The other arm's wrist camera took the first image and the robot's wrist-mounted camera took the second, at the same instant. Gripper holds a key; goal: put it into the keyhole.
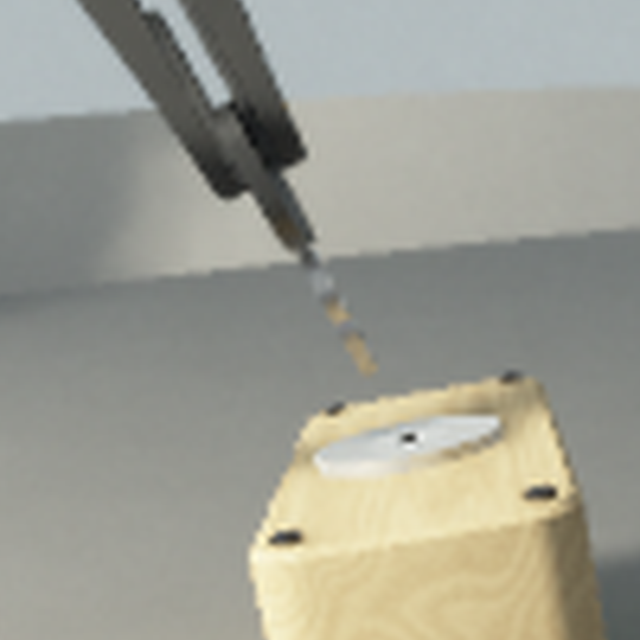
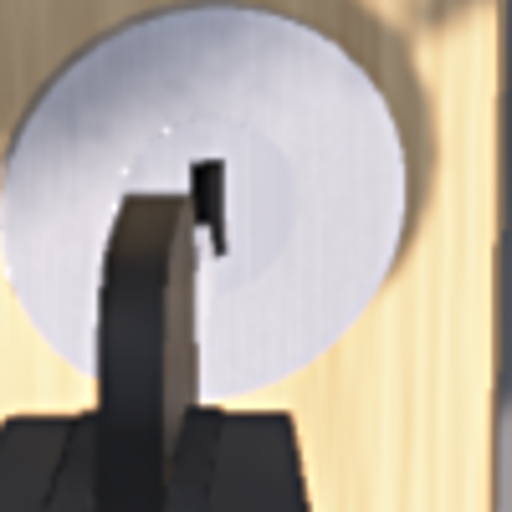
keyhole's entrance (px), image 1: [408, 437]
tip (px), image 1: [371, 373]
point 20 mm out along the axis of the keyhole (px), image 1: [383, 310]
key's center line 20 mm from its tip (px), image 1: [309, 257]
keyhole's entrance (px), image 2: [207, 208]
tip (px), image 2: [194, 267]
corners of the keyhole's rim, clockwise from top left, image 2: [188, 160], [225, 157], [226, 256], [190, 260]
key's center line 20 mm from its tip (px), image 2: [171, 360]
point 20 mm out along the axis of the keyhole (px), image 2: [284, 308]
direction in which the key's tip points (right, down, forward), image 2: [-0.03, -0.18, 0.98]
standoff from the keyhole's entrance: 11 mm
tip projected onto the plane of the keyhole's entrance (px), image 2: [156, 214]
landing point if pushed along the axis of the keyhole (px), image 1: [385, 442]
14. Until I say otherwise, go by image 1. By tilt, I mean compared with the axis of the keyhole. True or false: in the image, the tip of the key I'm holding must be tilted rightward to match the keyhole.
False
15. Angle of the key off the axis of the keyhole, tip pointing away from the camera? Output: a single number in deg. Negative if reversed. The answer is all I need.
-6
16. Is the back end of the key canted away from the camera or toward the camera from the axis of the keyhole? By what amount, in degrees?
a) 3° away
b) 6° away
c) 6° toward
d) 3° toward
b
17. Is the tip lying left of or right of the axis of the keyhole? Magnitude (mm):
left, 4 mm
